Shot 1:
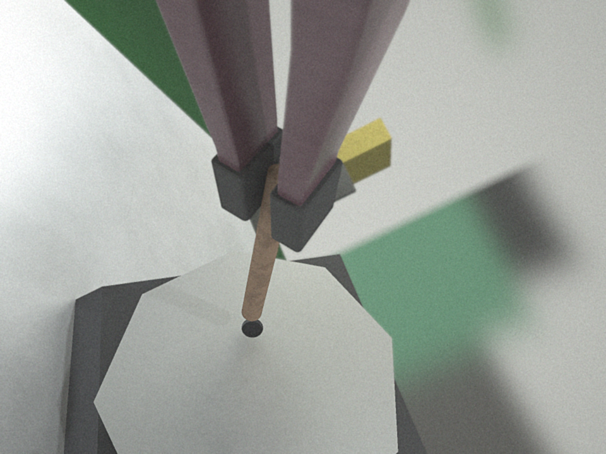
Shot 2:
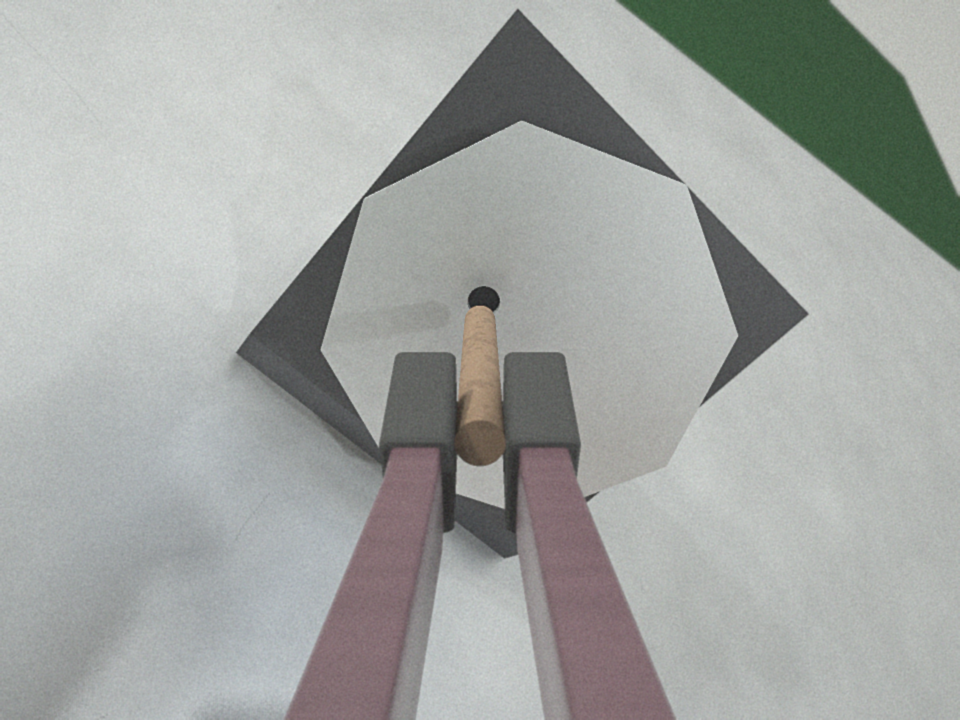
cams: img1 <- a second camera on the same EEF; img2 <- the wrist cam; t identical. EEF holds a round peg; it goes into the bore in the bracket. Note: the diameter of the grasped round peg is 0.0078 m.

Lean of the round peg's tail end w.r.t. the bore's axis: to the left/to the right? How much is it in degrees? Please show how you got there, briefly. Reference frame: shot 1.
Tip at (251, 312)
30 mm back along its center line: (262, 263)
If it were straight, that would be at (257, 265)
The difference has a component of 4.4 px to the right
At about 3.01 px/mm, that's 4.4 / 3.01 = 1.5 mm
Its tail end leans asin(1.5 / 30) = 3° that way, so its tip points to the left
Answer: 3° right
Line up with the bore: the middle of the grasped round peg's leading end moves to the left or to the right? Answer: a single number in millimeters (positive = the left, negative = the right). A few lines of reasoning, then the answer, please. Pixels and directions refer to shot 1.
Tip at (251, 312), bore at (252, 327)
Gap along the axis ≈ 12.9 mm
Pushed straight in, it lands at (249, 328)
Its miss has a component of 2.7 px to the left
Scale that way ≈ 2.45 px/mm
Offset = 2.7 / 2.45 = 1.1 mm
Answer: -1.1
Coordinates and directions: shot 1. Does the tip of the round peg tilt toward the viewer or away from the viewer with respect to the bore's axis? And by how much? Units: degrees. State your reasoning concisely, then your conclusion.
Tip at (251, 312)
30 mm back along its center line: (262, 263)
If it were straight, that would be at (257, 265)
The difference has a component of 2.3 px away from the viewer
At about 2.39 px/mm, that's 2.3 / 2.39 = 1.0 mm
Its tail end leans asin(1.0 / 30) = 2° that way, so its tip points toward the viewer
Answer: 2° toward
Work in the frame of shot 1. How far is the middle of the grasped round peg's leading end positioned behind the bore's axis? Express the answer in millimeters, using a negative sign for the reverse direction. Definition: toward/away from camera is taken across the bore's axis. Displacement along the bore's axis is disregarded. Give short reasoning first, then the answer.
Shot 1: tip at (251, 312), bore at (252, 327)
Shot 2: tip at (480, 320), bore at (483, 302)
Let g be the gap along the axis, d the offset away from shot 1's camera, and s the offset to the right in shot 1
s ≈ -1.1 mm
In shot 1 it looks 5.7 mm out along the axis: 0.48 g + 0.88 d + 0.01 s = 5.7
In shot 2 it looks 4.8 mm out along the axis: 0.29 g - 0.8 d - 0.52 s = 4.8
Solving: g = 13.0 mm, d = -0.6 mm
Answer: -0.6
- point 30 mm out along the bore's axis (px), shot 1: (258, 286)
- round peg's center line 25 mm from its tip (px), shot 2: (480, 351)
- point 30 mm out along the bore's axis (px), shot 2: (481, 340)
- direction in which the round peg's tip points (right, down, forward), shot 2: [0.00, -0.33, 0.94]
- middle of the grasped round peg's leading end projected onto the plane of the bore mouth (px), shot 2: (481, 305)
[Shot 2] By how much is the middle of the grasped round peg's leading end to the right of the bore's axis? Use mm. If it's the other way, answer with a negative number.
-0.6
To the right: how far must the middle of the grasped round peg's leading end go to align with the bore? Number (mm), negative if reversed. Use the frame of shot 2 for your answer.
0.6
